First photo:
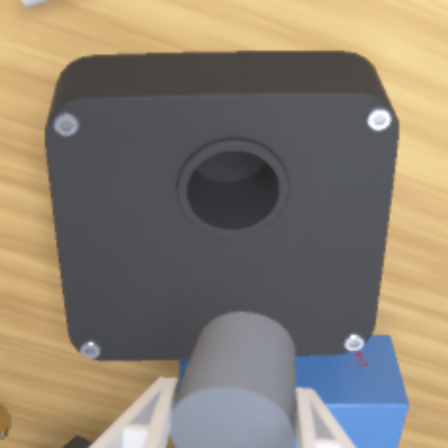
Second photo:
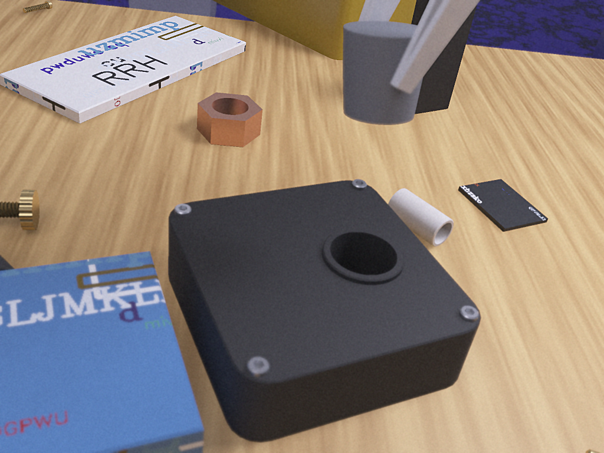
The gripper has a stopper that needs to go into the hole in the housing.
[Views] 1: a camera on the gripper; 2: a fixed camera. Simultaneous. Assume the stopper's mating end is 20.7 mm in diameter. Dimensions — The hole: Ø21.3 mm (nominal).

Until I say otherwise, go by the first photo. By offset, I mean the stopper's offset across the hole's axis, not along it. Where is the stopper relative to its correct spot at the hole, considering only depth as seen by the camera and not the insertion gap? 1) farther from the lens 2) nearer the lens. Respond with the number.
1
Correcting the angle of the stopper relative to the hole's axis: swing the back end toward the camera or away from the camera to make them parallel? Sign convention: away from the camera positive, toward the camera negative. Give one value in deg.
1
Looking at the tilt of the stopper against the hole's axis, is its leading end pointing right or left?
right
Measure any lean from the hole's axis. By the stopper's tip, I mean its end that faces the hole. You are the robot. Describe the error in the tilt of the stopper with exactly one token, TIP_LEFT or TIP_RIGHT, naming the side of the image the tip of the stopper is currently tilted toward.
TIP_RIGHT
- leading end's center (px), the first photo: (246, 350)
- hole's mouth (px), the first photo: (233, 191)
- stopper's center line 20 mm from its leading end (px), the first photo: (232, 425)
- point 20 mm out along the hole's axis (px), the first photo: (238, 240)
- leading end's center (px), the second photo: (378, 113)
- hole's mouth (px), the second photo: (363, 252)
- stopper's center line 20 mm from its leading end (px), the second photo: (386, 37)
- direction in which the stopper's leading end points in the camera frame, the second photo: [-0.05, 0.89, 0.45]
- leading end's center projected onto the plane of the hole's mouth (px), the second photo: (348, 255)
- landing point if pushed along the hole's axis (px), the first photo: (232, 211)
